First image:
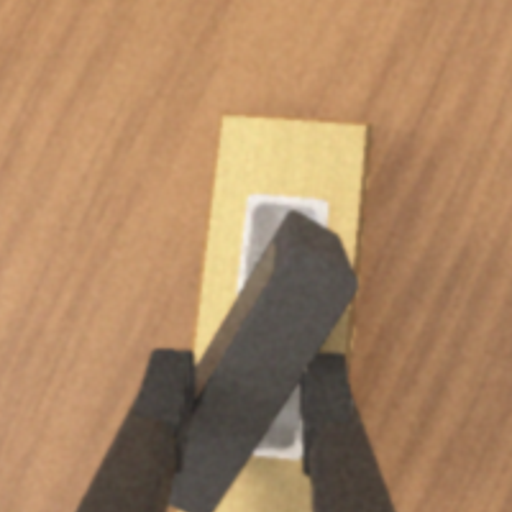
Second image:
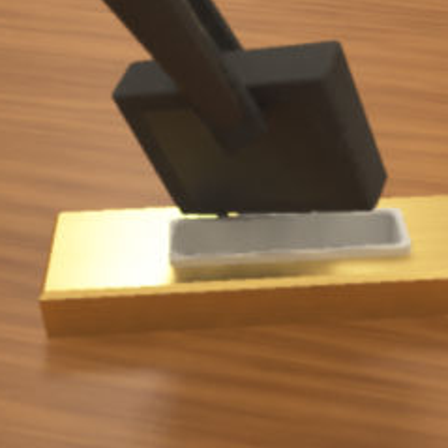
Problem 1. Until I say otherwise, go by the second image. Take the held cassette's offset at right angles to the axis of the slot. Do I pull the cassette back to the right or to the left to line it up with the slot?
right
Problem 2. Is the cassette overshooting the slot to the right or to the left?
left
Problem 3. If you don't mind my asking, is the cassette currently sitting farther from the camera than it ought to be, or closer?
farther
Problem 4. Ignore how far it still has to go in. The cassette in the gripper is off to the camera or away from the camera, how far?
Away from the camera, 3.6 mm.
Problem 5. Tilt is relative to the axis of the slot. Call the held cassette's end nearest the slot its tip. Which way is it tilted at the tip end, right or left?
right
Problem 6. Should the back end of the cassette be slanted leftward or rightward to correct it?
It should be slanted rightward.
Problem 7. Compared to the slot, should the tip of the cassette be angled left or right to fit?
Left.
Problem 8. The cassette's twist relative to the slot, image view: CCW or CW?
CW
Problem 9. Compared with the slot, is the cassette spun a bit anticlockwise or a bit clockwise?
clockwise
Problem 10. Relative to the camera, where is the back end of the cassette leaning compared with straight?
Toward the camera
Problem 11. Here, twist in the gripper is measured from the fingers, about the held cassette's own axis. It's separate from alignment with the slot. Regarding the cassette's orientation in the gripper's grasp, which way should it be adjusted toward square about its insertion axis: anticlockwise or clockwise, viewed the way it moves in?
Anticlockwise
